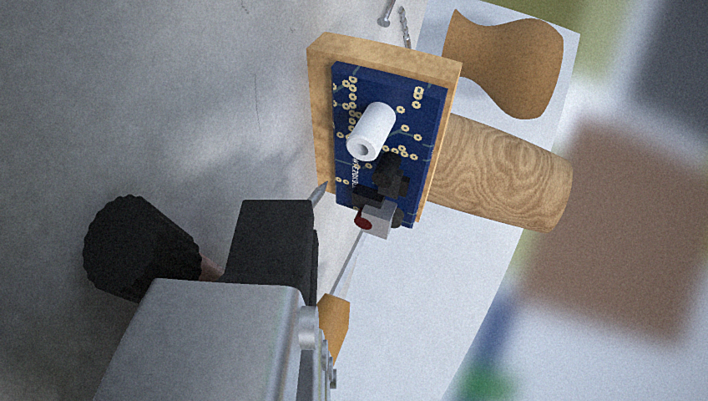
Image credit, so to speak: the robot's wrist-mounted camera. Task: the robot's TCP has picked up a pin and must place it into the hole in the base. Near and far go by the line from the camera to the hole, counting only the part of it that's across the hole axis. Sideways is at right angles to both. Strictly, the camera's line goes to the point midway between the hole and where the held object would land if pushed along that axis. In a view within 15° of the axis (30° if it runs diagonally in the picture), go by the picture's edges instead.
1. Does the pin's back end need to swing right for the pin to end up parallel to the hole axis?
Yes
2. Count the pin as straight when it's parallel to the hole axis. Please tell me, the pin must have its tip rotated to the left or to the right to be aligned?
To the left.
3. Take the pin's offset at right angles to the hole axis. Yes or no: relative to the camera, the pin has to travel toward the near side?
Yes
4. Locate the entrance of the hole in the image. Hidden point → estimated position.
[361, 149]
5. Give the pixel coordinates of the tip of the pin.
[327, 181]
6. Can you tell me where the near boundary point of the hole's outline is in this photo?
[363, 145]
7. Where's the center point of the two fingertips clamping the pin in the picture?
[283, 224]
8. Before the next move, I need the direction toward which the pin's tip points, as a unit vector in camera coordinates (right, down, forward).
[0.43, -0.67, 0.61]
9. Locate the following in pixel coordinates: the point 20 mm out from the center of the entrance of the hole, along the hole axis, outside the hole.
[319, 224]
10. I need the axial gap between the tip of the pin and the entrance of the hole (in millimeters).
5.9
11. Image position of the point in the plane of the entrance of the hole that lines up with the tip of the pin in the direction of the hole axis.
[338, 162]
